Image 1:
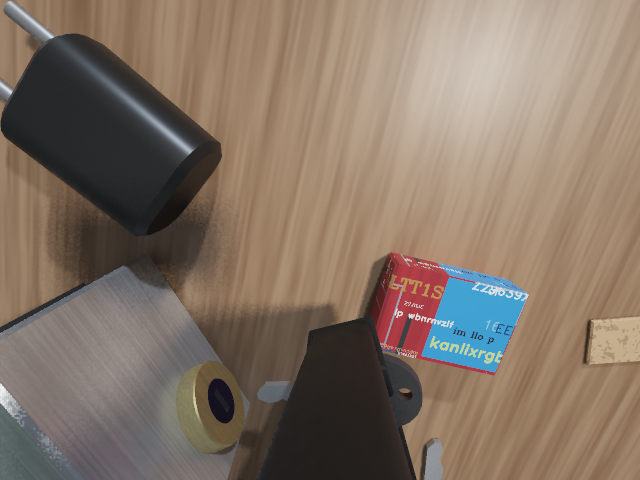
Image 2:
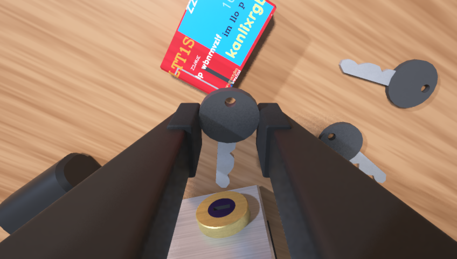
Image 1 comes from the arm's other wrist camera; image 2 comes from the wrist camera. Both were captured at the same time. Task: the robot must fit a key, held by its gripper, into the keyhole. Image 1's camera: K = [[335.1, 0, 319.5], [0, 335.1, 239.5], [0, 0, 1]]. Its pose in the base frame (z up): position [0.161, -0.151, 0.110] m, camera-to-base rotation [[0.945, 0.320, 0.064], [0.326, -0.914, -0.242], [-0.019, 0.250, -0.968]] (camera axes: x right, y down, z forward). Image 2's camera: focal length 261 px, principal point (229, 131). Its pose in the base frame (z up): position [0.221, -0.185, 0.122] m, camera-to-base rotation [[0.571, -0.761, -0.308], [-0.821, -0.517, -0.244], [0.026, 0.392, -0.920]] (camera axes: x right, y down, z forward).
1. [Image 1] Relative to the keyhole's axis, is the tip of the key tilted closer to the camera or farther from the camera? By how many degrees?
Farther, 3°

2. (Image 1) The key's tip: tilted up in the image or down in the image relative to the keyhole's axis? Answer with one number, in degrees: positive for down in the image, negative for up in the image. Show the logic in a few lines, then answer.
Tip at (258, 394)
30 mm back along its center line: (355, 391)
If it were straight, that would be at (346, 354)
The difference has a component of 37.6 px down in the image
At about 3.75 px/mm, that's 37.6 / 3.75 = 10.0 mm
Its rear end leans asin(10.0 / 30) = 19° that way, so its tip points up in the image
So: -19

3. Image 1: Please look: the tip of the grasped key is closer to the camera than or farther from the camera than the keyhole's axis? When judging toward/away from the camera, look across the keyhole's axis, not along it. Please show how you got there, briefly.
Image 1: tip at (258, 394), keyhole at (221, 400)
Image 2: tip at (223, 186), keyhole at (221, 207)
Let g be the gap along the axis, d the offset away from image 1's camera, and s the offset downward in image 1
s ≈ 2.9 mm
In image 1 it looks 10.5 mm out along the axis: 0.85 g + 0.53 d - 0.01 s = 10.5
In image 2 it looks 3.5 mm across the axis (right is positive): 0.66 d + 0.75 s = 3.5
Solving: g = 11.1 mm, d = 2.0 mm
So: Farther
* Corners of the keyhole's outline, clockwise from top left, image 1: (215, 387), (229, 407), (227, 413), (213, 393)
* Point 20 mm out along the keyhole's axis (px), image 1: (278, 374)
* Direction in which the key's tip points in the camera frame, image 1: [-0.95, 0.14, 0.27]
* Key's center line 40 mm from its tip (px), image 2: (229, 109)
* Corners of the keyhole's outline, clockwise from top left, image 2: (213, 207), (229, 204), (229, 207), (213, 210)
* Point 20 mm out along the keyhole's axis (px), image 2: (211, 171)
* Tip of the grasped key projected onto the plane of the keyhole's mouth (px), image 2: (228, 205)
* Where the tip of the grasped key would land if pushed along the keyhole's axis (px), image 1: (228, 408)

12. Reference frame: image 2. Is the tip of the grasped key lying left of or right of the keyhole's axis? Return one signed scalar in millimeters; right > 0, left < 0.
+3.5

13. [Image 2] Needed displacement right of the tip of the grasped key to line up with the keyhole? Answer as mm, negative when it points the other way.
-3.5

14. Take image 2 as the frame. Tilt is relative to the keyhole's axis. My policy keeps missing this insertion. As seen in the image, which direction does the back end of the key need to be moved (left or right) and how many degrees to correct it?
Left, 13 degrees

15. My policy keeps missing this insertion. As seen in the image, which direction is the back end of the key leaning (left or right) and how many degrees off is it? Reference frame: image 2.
Right, 13 degrees
